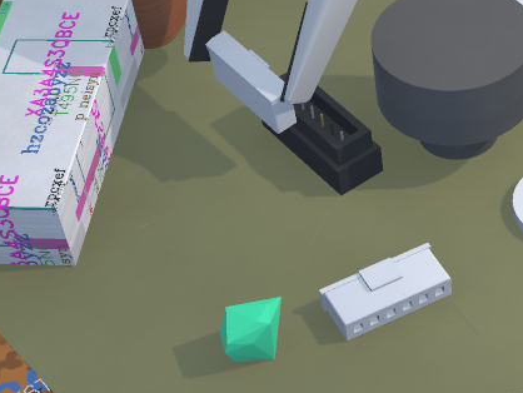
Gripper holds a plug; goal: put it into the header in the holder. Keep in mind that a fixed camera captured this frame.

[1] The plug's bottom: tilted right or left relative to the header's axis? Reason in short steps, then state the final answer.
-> Bottom at (255, 99)
10 mm back along its center line: (250, 80)
If it were straight, that would be at (251, 78)
The difference has a component of 1.1 px left
At about 2.85 px/mm, that's 1.1 / 2.85 = 0.4 mm
Its top leans asin(0.4 / 10) = 2° that way, so its bottom points right
Answer: right
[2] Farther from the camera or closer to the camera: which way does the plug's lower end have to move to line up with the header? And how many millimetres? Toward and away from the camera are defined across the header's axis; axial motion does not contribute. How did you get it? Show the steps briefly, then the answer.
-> Bottom at (255, 99), header at (315, 107)
Gap along the axis ≈ 1.6 mm
Pushed straight in, it lands at (256, 103)
Its miss has a component of 13.8 px farther from the camera
Scale that way ≈ 1.88 px/mm
Offset = 13.8 / 1.88 = 7.3 mm
Answer: 7.3 mm closer
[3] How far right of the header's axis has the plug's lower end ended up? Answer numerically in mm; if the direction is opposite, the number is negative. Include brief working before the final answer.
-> Bottom at (255, 99), header at (315, 107)
Gap along the axis ≈ 1.6 mm
Pushed straight in, it lands at (256, 103)
Its miss has a component of 58.2 px left
Scale that way ≈ 2.81 px/mm
Offset = 58.2 / 2.81 = 20.7 mm
Answer: -20.7
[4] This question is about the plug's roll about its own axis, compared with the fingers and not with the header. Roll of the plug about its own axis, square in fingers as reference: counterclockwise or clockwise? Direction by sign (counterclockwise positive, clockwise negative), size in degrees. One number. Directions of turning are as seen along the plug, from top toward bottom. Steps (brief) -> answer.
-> Across its bottom, its midline runs from (246, 105) to (265, 93)
Square in the fingers, that would run from (248, 107) to (262, 92)
So it's rolled about 17° clockwise
Answer: -17
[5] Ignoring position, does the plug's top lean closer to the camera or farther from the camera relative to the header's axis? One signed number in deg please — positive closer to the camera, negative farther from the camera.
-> 4
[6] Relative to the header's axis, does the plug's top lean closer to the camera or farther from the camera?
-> closer
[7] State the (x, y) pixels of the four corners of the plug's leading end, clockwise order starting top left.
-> (215, 78), (233, 66), (297, 122), (278, 134)
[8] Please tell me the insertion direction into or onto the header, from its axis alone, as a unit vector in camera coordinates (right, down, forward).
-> [0.06, 0.68, 0.73]
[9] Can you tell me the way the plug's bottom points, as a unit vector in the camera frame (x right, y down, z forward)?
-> [0.09, 0.63, 0.77]
